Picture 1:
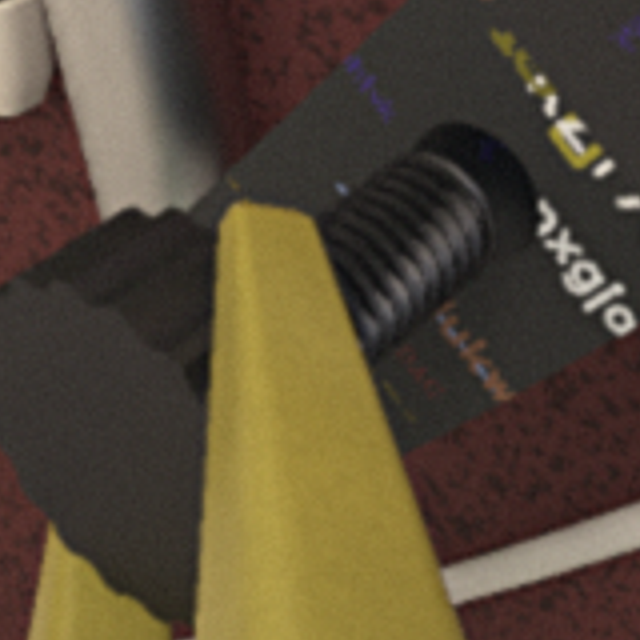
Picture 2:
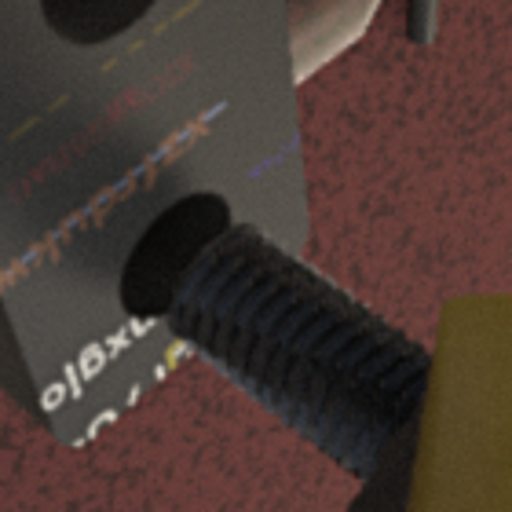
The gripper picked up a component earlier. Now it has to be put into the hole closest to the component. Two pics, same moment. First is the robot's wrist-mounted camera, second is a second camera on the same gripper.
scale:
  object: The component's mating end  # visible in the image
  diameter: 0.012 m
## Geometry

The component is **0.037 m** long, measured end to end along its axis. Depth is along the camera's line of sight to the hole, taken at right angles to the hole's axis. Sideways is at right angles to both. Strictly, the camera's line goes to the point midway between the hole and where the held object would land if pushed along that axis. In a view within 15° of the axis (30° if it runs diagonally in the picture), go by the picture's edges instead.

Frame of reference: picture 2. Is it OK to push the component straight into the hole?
Yes. It's lined up and straight, so guide it straight in.
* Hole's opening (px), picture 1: (473, 193)
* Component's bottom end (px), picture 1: (441, 213)
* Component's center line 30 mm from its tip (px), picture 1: (184, 412)
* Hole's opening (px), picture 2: (176, 257)
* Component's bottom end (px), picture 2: (214, 280)
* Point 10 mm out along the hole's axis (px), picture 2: (259, 320)
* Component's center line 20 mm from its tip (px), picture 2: (393, 414)
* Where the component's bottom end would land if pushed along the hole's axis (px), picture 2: (180, 253)
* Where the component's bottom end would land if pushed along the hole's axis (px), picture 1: (470, 189)

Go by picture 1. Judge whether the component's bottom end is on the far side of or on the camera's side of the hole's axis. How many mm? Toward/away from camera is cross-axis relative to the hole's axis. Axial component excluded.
0.0 mm
